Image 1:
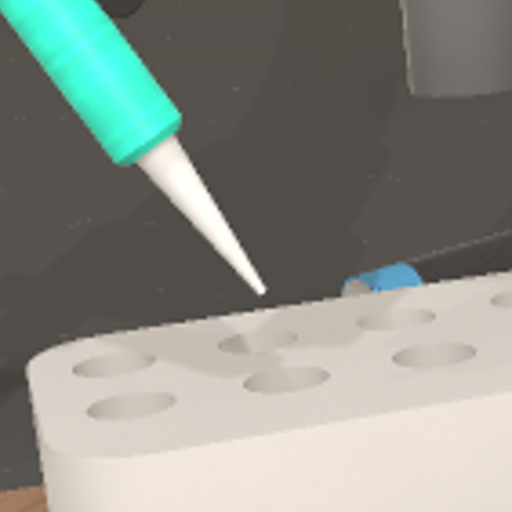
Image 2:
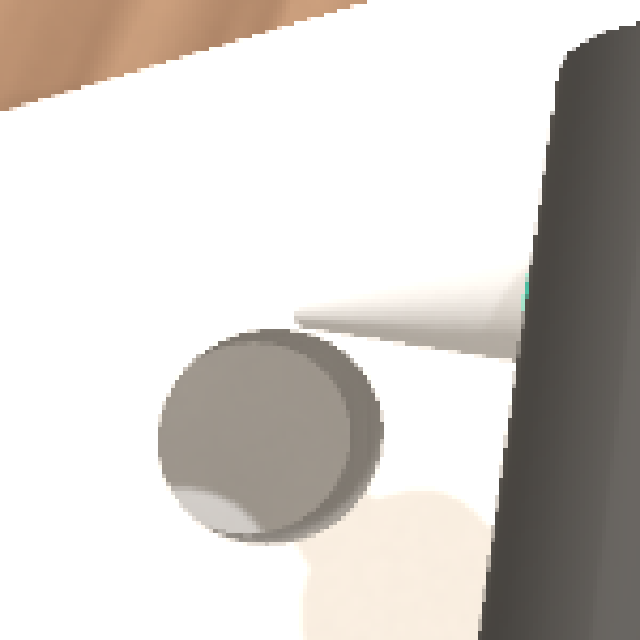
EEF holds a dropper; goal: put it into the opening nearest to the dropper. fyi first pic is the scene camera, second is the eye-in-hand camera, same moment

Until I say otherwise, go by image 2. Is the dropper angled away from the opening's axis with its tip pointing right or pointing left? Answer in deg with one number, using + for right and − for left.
-31

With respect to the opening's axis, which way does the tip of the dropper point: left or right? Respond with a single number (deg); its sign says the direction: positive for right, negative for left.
-31

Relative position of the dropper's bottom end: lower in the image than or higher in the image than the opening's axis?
higher

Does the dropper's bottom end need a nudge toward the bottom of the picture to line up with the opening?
yes

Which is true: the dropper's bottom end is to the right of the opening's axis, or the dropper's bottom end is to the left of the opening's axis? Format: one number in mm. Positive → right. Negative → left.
1

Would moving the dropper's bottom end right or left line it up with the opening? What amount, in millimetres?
left, 1 mm
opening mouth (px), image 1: x=286, y=379
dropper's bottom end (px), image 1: x=262, y=292
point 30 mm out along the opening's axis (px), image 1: x=256, y=125
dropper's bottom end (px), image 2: x=304, y=316
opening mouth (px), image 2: x=271, y=436
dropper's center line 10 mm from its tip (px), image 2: x=443, y=313
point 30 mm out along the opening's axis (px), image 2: x=315, y=432
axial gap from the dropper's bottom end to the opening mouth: 12 mm
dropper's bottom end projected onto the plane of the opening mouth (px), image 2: x=287, y=326
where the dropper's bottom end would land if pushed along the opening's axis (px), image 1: x=274, y=393

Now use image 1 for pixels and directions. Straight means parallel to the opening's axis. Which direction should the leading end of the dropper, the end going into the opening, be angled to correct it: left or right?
left

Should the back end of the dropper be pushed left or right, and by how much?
Right, 30°
